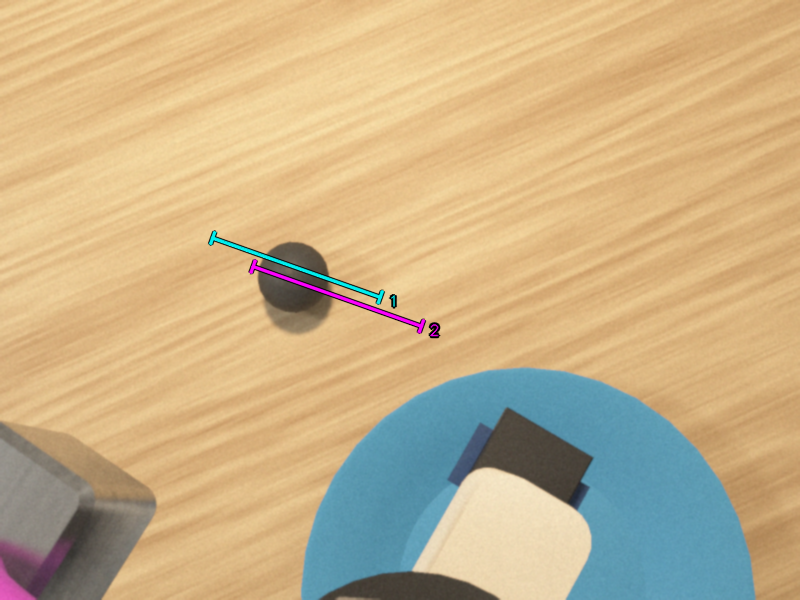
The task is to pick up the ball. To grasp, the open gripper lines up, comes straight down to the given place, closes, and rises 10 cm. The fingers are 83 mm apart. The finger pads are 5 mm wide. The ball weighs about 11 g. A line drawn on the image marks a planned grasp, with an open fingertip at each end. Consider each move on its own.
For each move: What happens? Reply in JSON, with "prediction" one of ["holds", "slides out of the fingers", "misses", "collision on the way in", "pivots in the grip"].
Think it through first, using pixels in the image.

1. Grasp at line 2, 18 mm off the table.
Open fingertips: (253, 266) and (421, 326)
Way in: clear.
The fingers overlap it by 15 mm from their tips.
Width at the pads: 32 mm
Once gripped, the pads press on it about 10° from head-on.
Weight: about 11 g
Center of mass: (293, 277), 2 mm horizontally from the middle of where it's gripped
The pads can hold that.
Answer: {"prediction": "holds"}

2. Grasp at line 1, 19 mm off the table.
Open fingertips: (212, 238) and (380, 297)
Way in: clear.
The fingers overlap it by 14 mm from their tips.
Width at the pads: 31 mm
Once gripped, the pads press on it about 15° from head-on.
Weight: about 11 g
Center of mass: (293, 277), 4 mm horizontally from the middle of where it's gripped
The pads can hold that.
Answer: {"prediction": "holds"}
